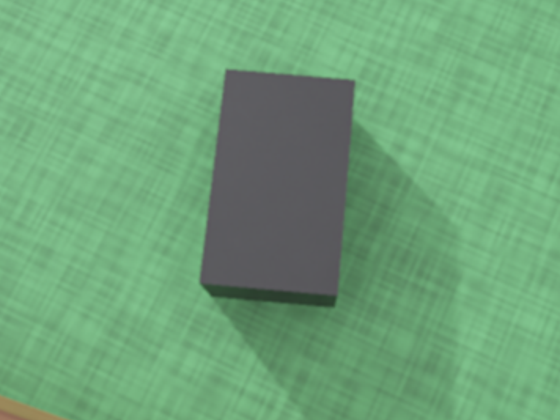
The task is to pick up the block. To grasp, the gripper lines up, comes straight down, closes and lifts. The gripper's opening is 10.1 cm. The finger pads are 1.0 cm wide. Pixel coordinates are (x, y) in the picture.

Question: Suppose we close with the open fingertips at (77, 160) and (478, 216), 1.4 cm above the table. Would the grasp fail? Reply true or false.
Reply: false
